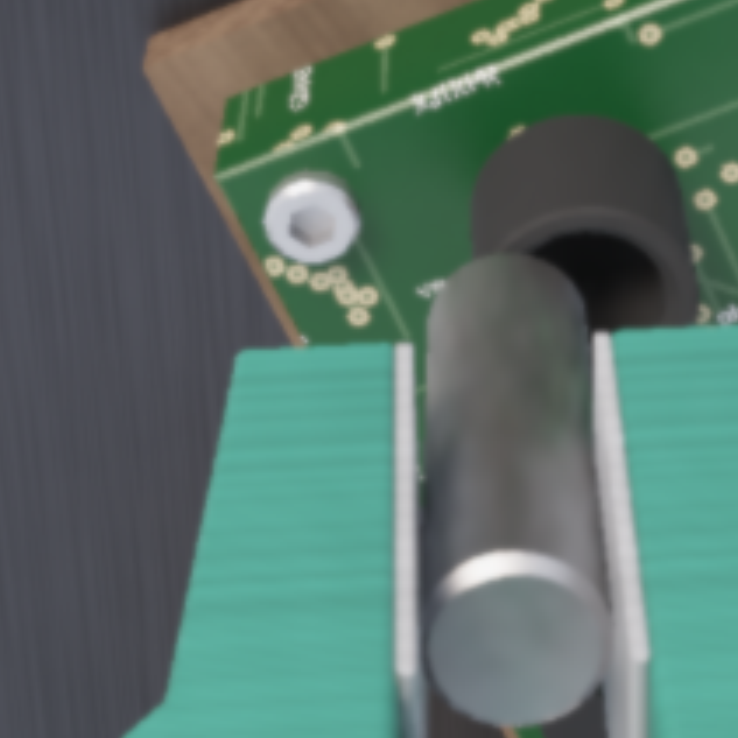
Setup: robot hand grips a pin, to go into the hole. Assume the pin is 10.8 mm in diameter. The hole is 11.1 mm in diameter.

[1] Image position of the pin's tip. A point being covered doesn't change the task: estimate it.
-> (507, 320)

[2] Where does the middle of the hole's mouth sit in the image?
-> (587, 308)

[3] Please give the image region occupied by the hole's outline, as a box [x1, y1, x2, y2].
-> [506, 238, 667, 376]

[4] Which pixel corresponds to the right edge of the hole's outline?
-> (667, 301)

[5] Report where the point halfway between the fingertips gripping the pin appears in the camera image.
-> (508, 491)

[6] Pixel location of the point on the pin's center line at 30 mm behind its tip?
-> (513, 576)

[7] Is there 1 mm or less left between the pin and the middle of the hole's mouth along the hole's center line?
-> Yes

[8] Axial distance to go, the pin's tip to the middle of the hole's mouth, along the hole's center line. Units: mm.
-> 0.6 mm

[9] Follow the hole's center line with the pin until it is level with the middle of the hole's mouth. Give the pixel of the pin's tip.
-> (507, 314)

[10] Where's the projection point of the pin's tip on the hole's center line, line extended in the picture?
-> (587, 313)

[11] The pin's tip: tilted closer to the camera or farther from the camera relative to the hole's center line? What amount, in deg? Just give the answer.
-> Farther, 6°

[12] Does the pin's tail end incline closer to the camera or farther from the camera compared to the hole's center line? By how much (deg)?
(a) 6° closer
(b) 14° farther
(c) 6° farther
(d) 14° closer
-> a

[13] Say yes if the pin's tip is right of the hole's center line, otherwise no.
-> No

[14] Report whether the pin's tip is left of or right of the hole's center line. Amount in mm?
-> Left, 5.5 mm
